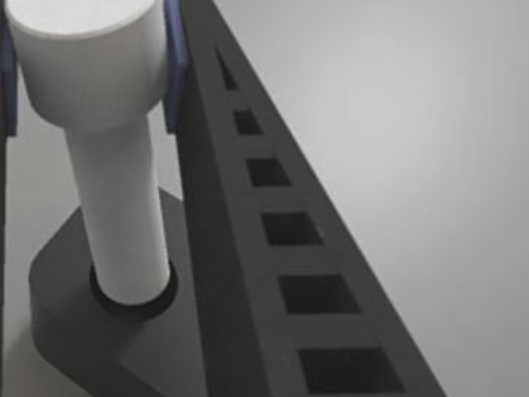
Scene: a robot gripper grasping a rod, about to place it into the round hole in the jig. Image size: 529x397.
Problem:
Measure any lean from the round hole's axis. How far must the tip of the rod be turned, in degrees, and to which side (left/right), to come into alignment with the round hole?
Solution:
11 degrees, left

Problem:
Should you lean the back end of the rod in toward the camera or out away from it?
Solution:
toward

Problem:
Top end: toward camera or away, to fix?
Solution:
toward

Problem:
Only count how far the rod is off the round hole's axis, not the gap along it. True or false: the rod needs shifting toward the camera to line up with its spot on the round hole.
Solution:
False
